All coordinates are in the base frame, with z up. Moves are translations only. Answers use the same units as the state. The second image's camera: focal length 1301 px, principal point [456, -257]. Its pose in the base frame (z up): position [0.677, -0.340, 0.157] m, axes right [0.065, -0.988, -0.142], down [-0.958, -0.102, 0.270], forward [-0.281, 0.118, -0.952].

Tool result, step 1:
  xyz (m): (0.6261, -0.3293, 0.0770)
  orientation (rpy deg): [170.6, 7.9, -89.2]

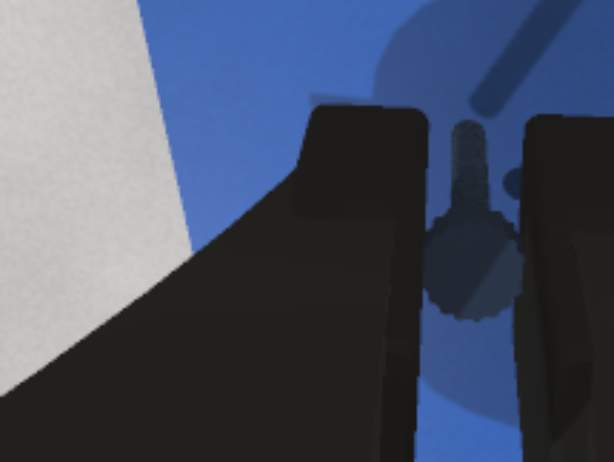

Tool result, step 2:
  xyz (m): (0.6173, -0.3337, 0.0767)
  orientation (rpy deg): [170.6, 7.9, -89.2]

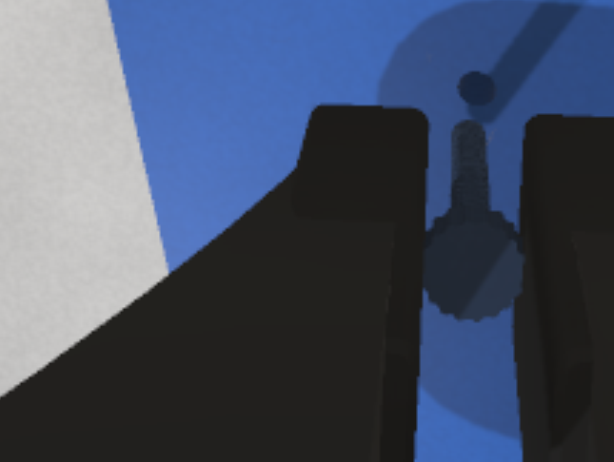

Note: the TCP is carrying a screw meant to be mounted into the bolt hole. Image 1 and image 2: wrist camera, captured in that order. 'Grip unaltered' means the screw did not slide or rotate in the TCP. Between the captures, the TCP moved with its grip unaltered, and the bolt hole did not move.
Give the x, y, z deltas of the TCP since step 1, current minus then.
(-0.0088, -0.0044, -0.0003)
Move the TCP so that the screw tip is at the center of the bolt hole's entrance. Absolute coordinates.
(0.6210, -0.3340, 0.0754)
